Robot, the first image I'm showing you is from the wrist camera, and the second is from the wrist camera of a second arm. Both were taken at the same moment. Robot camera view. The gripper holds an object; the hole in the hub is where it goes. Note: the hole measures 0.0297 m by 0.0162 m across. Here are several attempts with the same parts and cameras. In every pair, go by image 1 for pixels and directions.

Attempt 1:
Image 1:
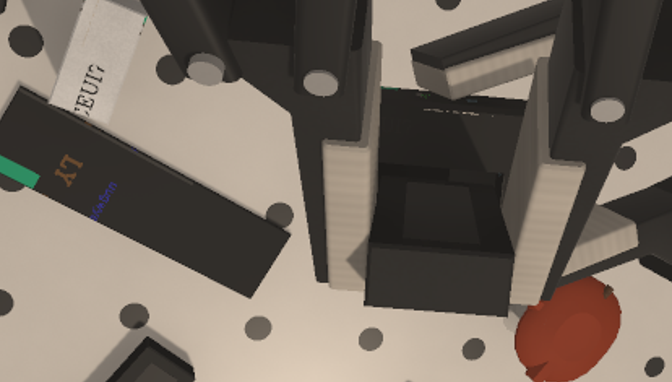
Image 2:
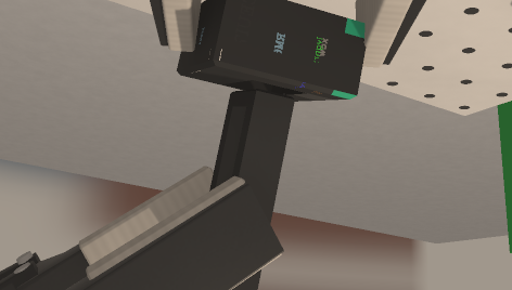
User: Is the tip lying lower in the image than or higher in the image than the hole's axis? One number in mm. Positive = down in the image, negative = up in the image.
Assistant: 0
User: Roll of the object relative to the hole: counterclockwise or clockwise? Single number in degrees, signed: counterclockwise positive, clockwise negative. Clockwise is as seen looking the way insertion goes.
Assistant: 0
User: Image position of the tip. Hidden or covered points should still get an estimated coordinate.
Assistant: (435, 204)

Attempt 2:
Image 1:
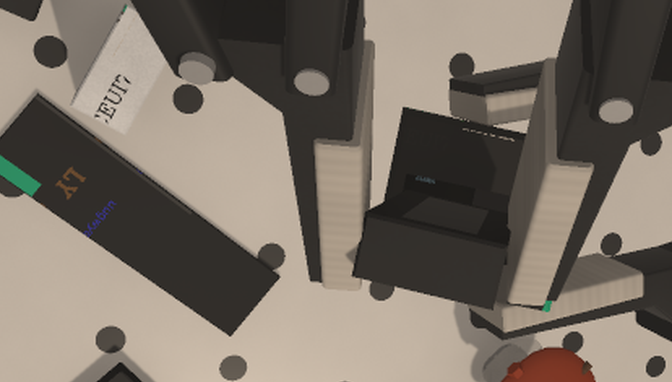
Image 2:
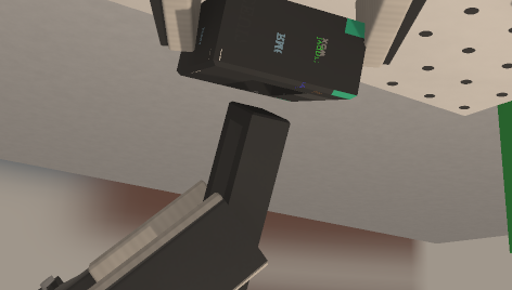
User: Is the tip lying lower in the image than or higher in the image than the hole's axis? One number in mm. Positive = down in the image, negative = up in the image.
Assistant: 0
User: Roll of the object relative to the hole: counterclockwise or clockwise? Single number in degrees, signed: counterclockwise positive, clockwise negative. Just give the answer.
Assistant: 0
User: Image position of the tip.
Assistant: (455, 226)

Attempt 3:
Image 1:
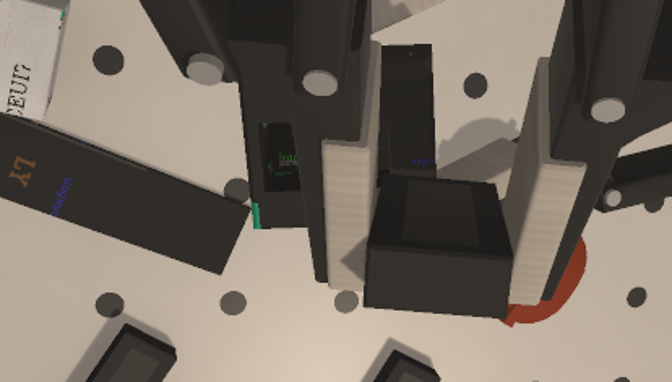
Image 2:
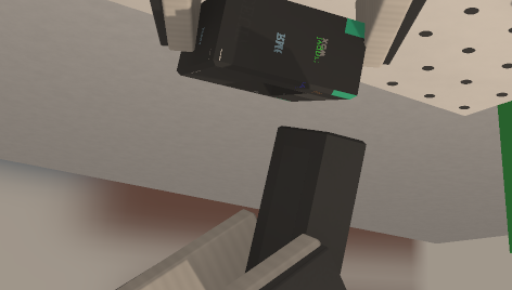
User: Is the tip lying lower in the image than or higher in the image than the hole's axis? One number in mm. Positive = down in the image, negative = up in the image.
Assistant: +8
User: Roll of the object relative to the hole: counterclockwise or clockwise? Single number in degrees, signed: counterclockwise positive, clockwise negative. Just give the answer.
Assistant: -7
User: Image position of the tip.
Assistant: (437, 202)

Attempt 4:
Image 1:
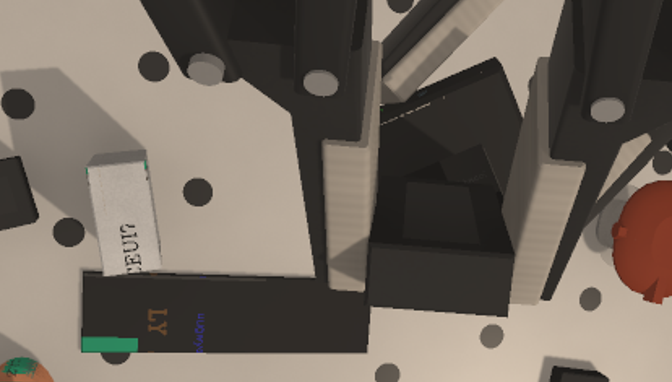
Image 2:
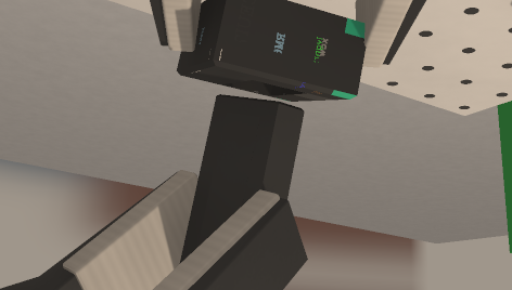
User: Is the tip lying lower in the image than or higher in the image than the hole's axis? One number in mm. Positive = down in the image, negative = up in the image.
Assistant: 0
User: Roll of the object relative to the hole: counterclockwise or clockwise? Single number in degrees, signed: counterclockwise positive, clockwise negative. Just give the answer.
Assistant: -28
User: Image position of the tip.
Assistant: (435, 204)

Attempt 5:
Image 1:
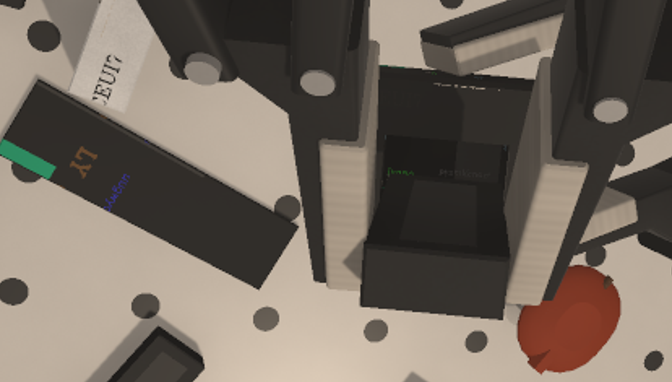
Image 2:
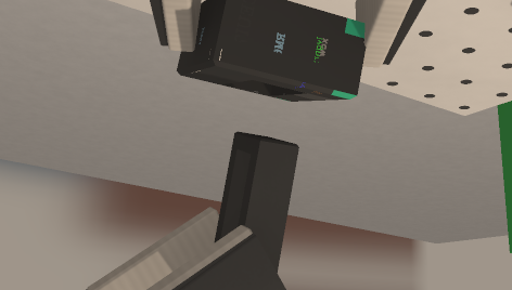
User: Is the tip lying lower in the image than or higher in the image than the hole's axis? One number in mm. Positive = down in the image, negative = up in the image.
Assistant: +4
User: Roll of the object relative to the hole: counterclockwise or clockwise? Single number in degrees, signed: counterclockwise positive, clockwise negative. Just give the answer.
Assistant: 0
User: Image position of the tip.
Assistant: (443, 202)

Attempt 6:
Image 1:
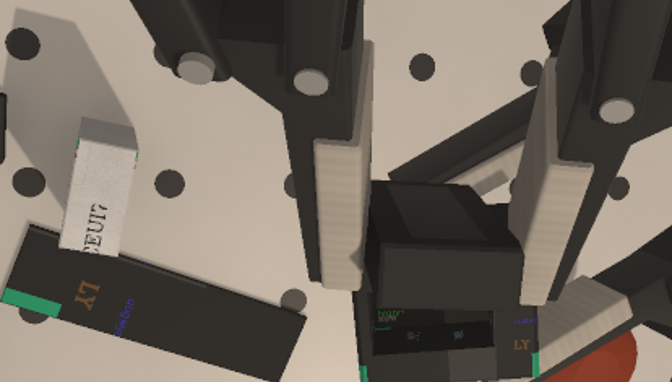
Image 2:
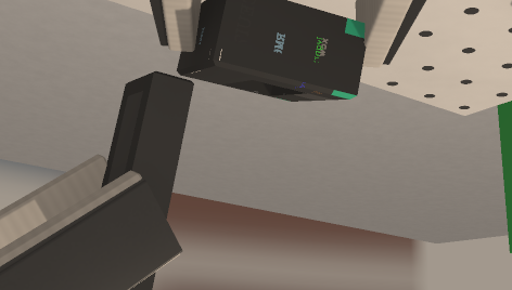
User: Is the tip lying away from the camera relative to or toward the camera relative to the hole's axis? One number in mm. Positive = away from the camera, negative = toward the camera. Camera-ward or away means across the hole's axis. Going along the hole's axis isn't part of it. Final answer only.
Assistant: -29
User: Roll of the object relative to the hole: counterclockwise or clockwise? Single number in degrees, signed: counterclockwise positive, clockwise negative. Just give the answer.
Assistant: -8
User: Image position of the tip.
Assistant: (412, 206)
